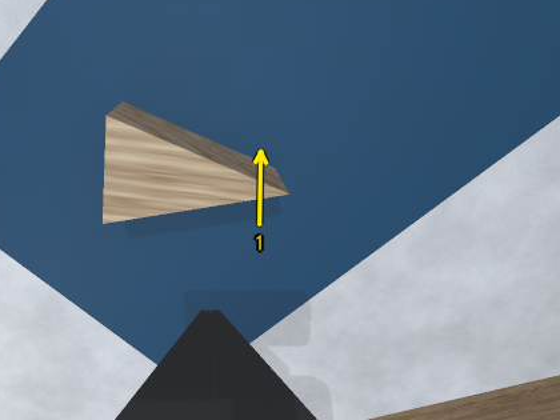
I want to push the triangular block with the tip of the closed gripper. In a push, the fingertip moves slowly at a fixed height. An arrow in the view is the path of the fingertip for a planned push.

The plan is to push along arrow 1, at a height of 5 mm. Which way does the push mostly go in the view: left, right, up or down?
up

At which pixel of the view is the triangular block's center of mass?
(169, 167)

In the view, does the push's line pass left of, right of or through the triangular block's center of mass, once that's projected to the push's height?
Right of it

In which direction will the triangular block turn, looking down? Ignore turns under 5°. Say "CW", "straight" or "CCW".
CCW
